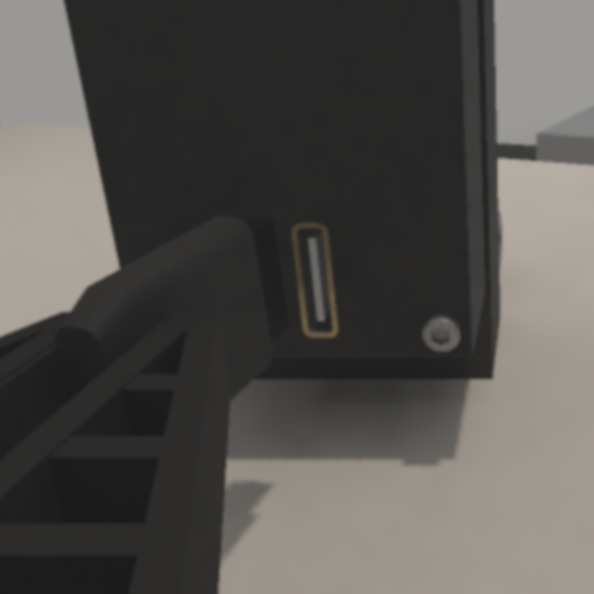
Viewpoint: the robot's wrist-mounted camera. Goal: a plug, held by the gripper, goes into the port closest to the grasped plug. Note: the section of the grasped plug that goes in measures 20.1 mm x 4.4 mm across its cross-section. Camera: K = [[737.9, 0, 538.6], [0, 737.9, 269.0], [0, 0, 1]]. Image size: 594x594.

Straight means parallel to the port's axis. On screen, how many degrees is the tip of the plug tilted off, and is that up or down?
2°, up
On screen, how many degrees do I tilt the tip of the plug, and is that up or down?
2°, down
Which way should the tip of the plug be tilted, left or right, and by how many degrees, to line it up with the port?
Left, 10 degrees
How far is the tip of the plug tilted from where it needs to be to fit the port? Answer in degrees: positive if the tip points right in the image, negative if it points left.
+10°
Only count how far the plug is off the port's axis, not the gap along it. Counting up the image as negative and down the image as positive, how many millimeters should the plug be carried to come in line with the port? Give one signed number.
+4.7 mm
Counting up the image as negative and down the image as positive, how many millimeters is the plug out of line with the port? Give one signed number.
-4.7 mm
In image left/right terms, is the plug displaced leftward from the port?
Yes
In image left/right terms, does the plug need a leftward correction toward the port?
No
